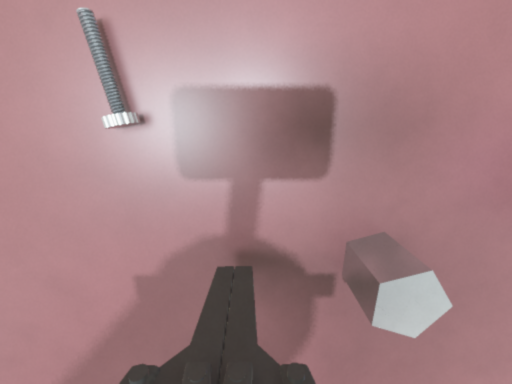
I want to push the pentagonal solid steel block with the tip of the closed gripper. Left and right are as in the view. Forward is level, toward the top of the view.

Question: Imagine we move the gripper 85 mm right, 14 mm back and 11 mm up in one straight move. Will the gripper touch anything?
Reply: Yes.

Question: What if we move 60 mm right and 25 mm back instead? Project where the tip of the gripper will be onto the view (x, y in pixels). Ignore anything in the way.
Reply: (352, 319)

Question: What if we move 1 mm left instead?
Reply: (232, 277)

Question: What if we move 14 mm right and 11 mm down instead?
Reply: (262, 264)

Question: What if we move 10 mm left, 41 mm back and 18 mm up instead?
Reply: (212, 379)

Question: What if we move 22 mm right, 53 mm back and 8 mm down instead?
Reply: (275, 346)

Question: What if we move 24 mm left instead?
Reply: (185, 277)
